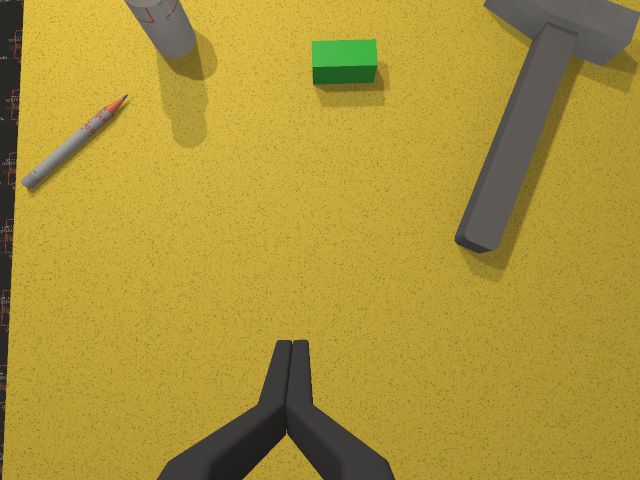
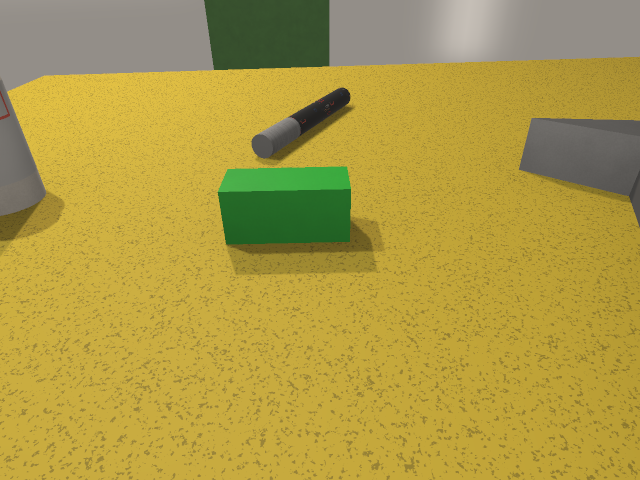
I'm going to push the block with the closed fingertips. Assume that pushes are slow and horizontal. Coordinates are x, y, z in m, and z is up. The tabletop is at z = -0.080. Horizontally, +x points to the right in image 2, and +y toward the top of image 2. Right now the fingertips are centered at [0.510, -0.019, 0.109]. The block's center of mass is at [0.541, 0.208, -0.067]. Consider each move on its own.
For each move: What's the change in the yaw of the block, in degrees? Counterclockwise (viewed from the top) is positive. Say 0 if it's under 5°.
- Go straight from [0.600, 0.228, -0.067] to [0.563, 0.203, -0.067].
-15
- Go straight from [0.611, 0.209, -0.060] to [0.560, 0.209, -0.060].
0
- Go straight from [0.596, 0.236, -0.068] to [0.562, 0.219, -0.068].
0
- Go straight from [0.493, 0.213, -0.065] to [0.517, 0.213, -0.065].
0
